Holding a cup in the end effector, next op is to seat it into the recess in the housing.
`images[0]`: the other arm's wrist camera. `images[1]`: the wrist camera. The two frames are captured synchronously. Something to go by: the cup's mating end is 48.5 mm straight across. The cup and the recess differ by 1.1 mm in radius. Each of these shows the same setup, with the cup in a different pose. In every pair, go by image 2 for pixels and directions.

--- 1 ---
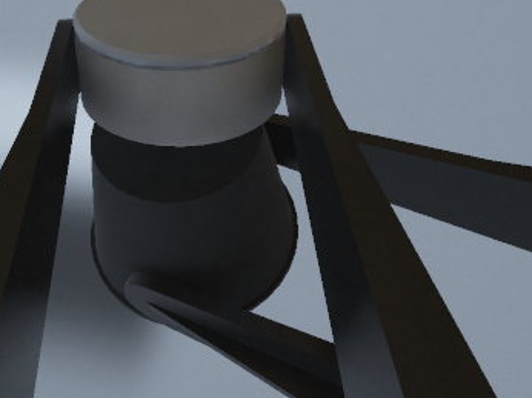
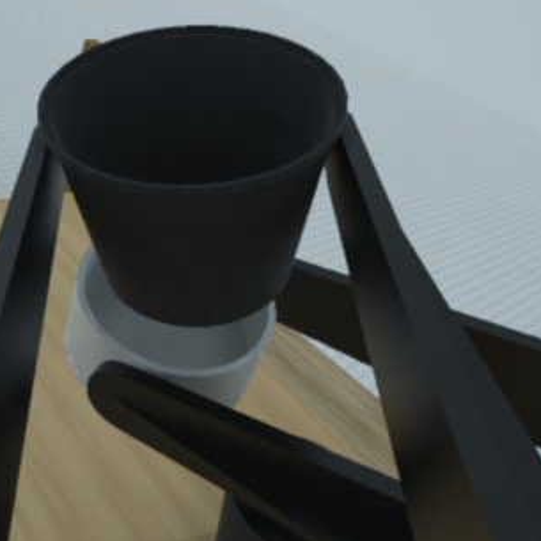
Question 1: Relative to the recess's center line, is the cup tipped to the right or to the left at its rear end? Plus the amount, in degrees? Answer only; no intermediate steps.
15 degrees left
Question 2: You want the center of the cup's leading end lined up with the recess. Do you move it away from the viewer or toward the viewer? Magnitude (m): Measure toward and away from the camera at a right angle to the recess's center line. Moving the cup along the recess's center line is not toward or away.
0.0014 m toward
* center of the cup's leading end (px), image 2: (197, 255)
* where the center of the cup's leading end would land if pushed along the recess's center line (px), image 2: (185, 289)

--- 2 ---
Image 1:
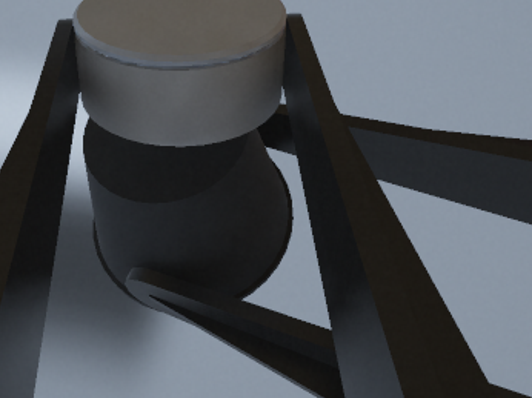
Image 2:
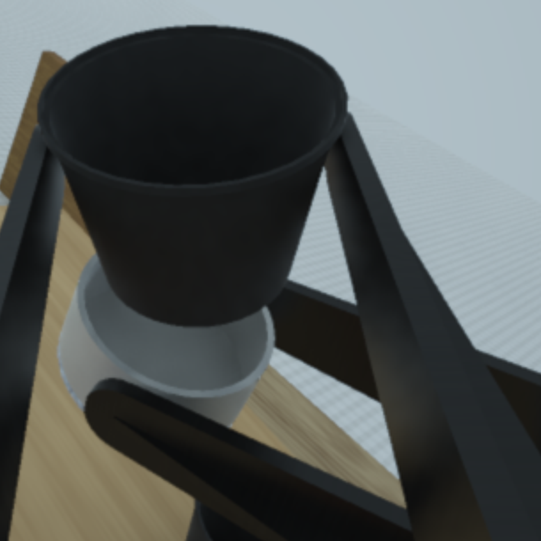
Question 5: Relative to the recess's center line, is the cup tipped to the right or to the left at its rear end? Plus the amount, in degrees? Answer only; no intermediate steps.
19 degrees left
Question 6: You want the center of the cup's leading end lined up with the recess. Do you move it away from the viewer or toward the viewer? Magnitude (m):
0.0052 m toward
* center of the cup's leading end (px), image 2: (197, 255)
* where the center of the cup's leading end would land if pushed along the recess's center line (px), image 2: (179, 294)

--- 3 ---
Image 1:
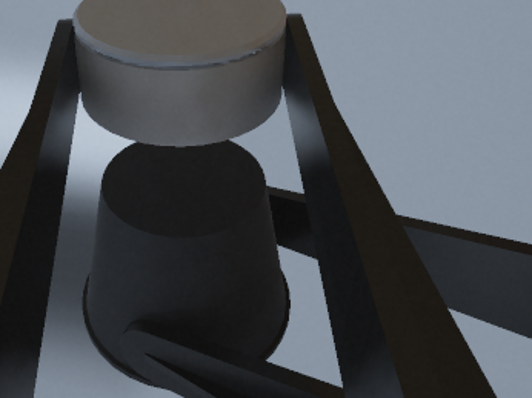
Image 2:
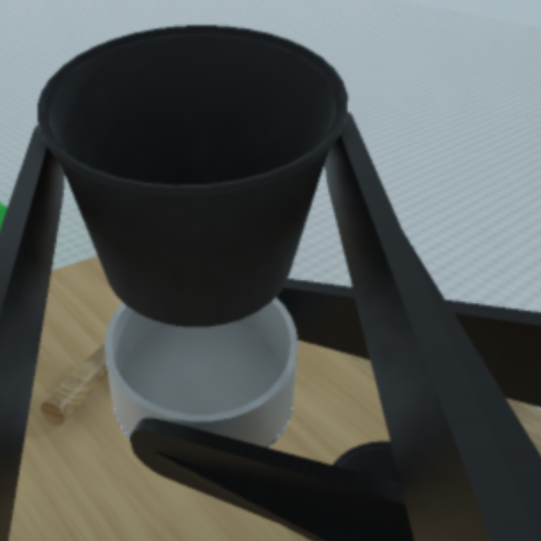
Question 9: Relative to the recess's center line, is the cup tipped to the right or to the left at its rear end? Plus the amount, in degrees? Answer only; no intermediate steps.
0 degrees
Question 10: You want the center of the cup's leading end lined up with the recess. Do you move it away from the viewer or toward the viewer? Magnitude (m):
0.0000 m
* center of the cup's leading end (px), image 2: (197, 255)
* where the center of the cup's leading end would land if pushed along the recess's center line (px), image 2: (200, 337)

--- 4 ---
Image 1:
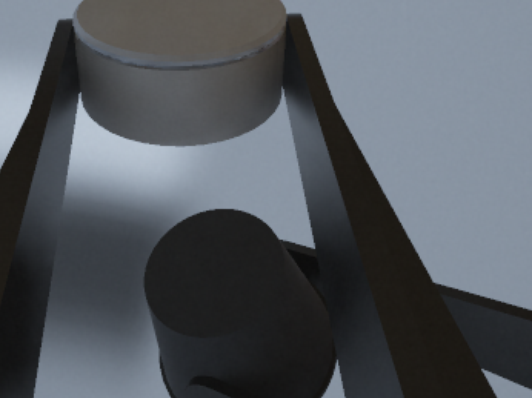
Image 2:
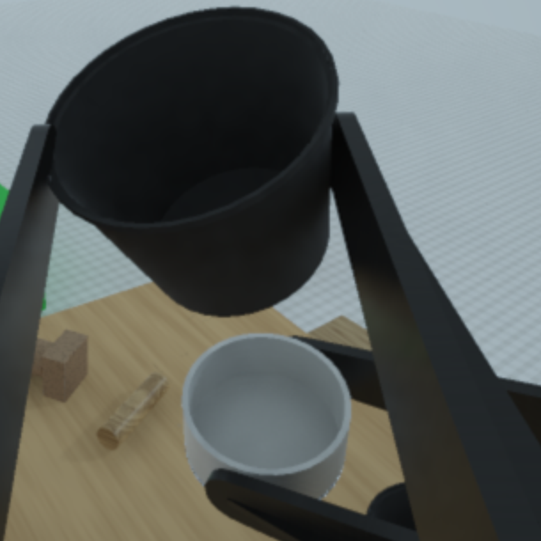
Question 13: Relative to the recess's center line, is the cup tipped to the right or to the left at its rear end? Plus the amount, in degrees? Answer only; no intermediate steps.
14 degrees left
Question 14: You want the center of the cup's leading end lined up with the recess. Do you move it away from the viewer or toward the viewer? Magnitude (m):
0.0061 m away
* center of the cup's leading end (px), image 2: (237, 236)
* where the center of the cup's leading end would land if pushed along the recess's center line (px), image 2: (237, 411)

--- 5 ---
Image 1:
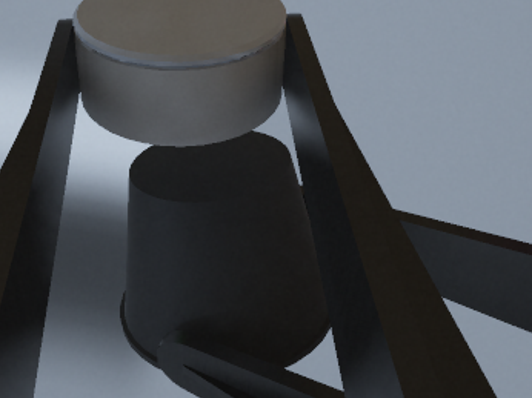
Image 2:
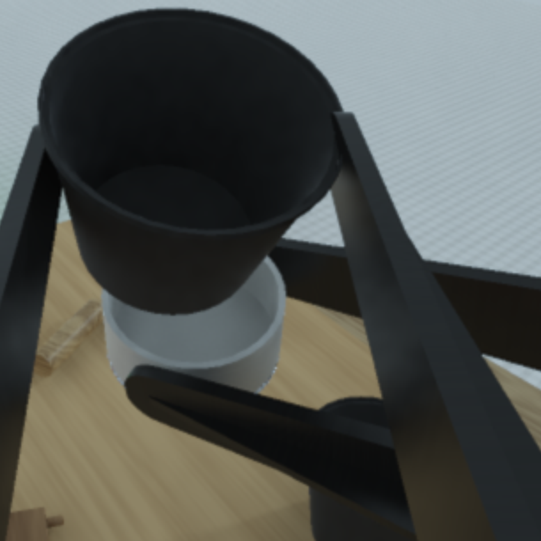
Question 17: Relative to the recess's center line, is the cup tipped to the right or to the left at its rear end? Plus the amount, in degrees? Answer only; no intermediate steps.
8 degrees right
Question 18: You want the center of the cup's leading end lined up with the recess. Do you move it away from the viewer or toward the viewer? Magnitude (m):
0.0053 m away
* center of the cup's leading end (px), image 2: (167, 234)
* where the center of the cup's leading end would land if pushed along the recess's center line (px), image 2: (168, 304)
